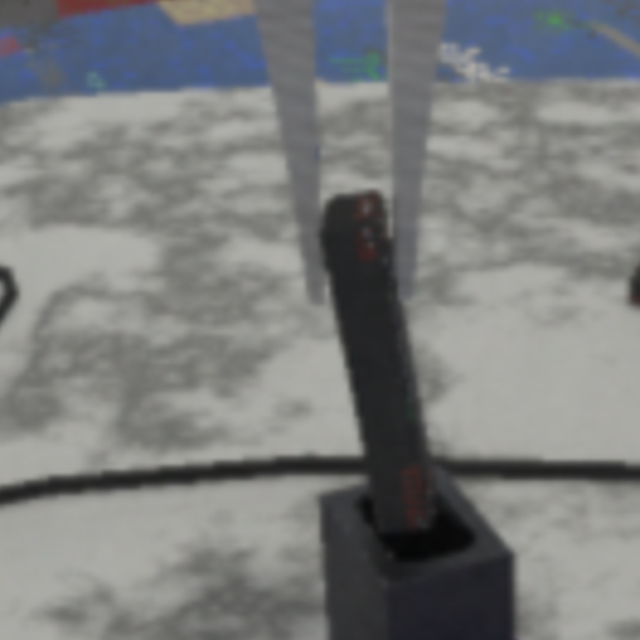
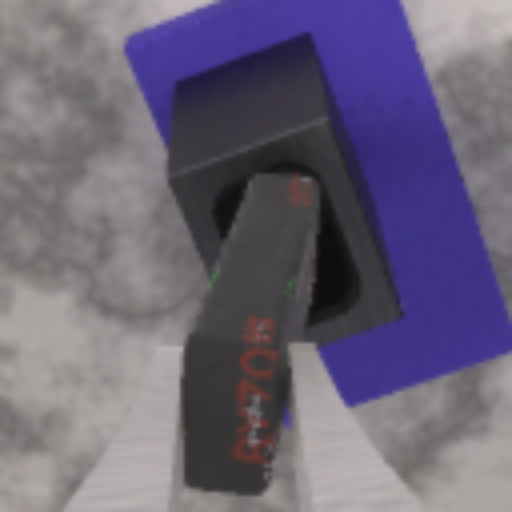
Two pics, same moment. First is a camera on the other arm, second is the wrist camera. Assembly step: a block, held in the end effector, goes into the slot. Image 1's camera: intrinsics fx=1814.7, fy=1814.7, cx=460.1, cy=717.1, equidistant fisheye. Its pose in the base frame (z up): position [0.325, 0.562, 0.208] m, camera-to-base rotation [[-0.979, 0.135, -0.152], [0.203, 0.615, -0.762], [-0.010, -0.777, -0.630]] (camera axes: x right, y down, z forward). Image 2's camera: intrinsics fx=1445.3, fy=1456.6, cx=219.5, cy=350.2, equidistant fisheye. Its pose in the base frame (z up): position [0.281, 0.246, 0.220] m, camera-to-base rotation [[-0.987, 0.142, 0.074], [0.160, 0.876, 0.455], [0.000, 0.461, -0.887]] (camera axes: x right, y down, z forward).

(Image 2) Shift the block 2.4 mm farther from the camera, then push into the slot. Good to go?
Not yet. Swing the block's rear end 8 deg right and 4 deg farther from the camera, pivoting on its tip. Twist it 24 deg counterclockwise, as seen from its rear end. Then make that move, and push it straight in.
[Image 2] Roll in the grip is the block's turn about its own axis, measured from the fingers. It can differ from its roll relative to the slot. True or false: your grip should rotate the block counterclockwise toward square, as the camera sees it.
True
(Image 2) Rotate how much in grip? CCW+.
+5°
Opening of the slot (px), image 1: (414, 521)
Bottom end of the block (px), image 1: (407, 506)
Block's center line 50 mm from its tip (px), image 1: (352, 217)
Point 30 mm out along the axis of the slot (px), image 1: (409, 355)
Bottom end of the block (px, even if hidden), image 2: (281, 237)
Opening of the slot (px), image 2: (288, 249)
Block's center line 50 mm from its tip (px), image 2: (229, 412)
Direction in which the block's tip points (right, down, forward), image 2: [0.14, -0.40, 0.90]
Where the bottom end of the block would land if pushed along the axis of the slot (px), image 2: (281, 232)
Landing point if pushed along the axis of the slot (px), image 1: (408, 514)
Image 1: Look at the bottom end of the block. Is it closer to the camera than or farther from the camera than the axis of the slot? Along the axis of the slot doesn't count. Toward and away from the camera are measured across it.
Farther
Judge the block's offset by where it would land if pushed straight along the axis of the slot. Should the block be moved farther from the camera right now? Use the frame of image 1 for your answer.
No
